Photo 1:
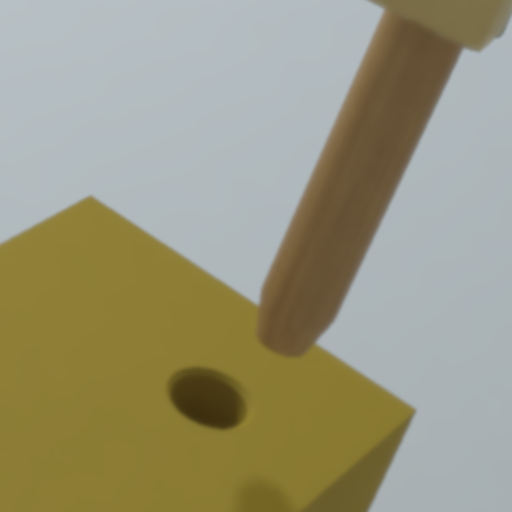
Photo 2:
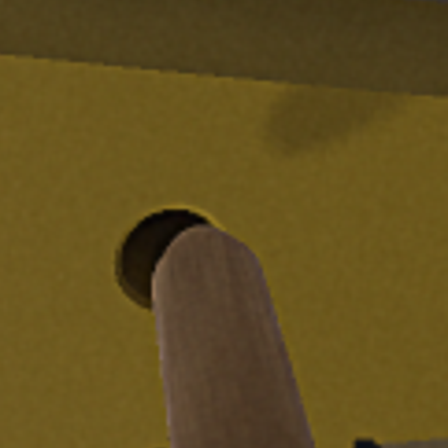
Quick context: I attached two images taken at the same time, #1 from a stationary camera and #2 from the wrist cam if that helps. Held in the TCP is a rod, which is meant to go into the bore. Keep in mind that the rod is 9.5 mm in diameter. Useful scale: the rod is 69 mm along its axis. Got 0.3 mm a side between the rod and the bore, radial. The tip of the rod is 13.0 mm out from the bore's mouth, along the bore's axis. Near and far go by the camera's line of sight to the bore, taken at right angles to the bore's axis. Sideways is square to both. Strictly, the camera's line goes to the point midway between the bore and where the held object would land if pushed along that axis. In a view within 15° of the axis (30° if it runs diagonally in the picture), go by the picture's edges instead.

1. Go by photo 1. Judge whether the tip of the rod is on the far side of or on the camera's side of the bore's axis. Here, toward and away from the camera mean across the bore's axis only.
Camera's side
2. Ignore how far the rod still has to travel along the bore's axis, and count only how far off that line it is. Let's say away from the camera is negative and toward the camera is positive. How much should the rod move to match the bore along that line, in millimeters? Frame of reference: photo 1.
-1 mm
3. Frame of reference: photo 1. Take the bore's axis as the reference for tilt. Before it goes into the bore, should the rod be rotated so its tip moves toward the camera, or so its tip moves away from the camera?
It should be rotated so its tip moves away from the camera.
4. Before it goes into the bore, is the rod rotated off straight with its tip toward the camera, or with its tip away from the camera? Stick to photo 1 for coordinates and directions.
It's rotated with its tip toward the camera.
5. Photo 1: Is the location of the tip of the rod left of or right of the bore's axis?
Right
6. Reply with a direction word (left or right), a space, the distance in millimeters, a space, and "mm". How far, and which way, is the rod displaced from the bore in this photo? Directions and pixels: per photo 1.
right 5 mm
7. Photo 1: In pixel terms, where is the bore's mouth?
(210, 397)
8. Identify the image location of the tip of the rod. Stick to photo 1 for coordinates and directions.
(281, 341)
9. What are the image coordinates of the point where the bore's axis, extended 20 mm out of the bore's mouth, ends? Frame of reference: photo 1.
(257, 273)
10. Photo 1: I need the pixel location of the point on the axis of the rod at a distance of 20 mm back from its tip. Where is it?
(344, 202)
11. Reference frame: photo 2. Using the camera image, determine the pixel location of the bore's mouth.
(172, 259)
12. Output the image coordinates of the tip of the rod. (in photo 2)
(202, 259)
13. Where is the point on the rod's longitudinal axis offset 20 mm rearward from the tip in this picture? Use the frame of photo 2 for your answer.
(223, 361)
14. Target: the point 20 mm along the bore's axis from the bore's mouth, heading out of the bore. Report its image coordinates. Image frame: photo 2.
(214, 352)
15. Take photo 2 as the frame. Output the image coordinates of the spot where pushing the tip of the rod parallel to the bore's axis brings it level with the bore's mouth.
(175, 205)
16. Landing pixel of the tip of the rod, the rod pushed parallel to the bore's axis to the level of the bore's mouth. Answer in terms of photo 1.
(249, 420)
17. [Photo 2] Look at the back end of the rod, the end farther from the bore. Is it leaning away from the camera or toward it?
Toward it
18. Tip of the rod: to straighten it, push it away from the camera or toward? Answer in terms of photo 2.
Toward
